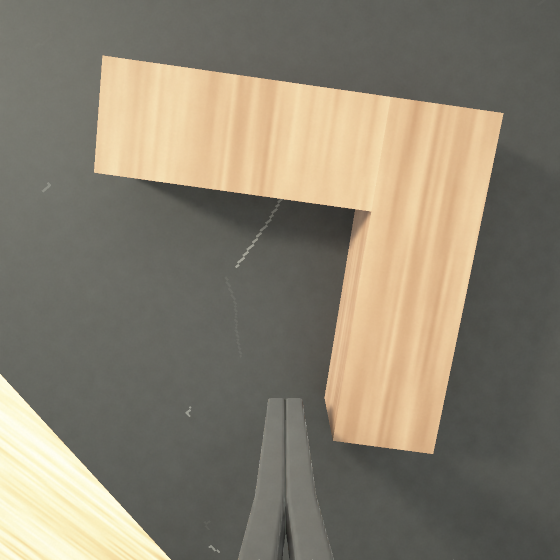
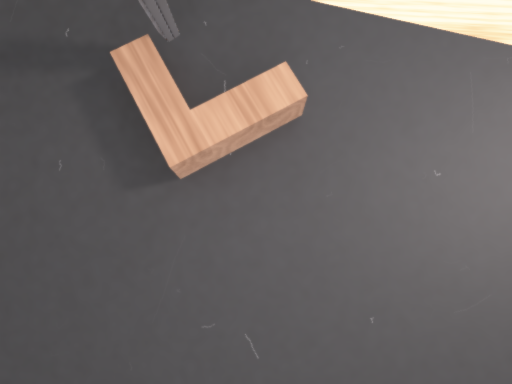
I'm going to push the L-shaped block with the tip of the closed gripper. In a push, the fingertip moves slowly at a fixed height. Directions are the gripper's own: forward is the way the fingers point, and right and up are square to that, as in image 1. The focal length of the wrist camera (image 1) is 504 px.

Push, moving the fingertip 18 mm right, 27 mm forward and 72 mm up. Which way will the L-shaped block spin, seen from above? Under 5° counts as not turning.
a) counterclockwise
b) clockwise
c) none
c
